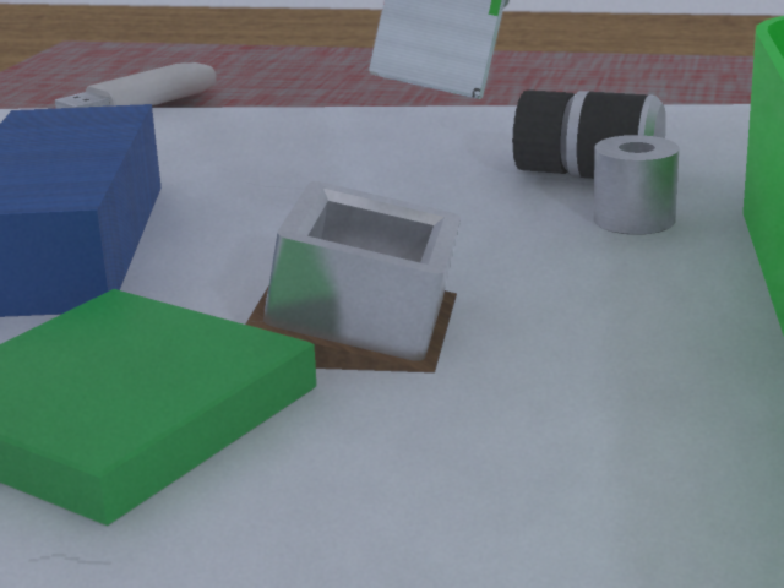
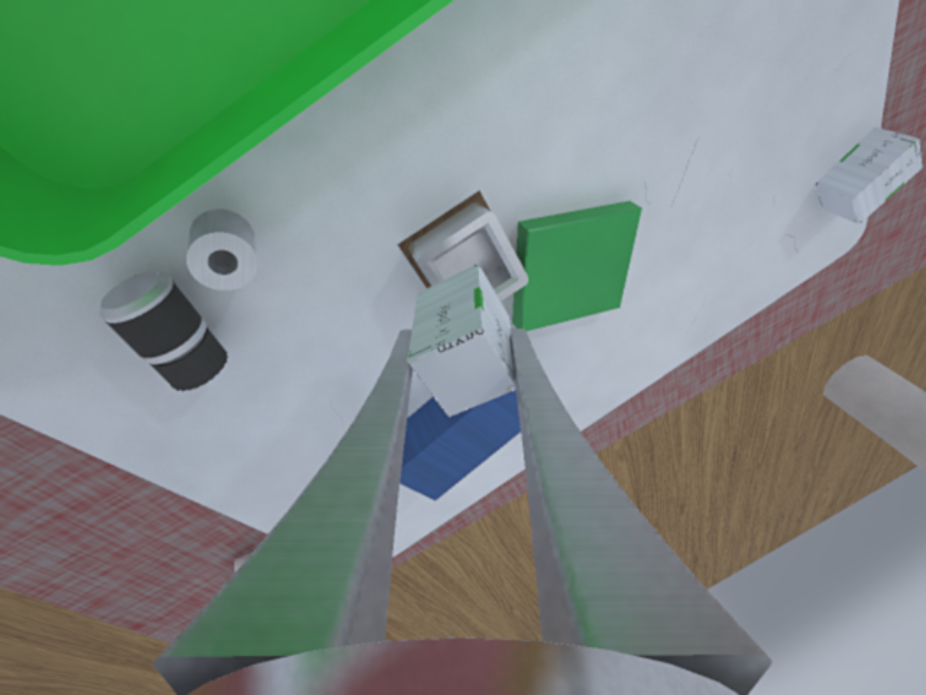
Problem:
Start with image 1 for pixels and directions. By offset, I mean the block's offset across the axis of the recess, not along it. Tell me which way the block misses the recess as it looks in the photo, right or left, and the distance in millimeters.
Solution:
Right, 5 millimeters
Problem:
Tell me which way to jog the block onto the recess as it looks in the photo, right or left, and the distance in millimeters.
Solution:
Left, 5 millimeters
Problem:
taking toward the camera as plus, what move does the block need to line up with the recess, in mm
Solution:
+10 mm
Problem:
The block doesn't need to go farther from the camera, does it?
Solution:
No, it doesn't.
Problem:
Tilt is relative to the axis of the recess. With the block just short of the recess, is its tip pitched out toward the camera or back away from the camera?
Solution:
Out toward the camera
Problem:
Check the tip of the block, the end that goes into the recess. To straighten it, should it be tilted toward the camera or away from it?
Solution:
Away from it
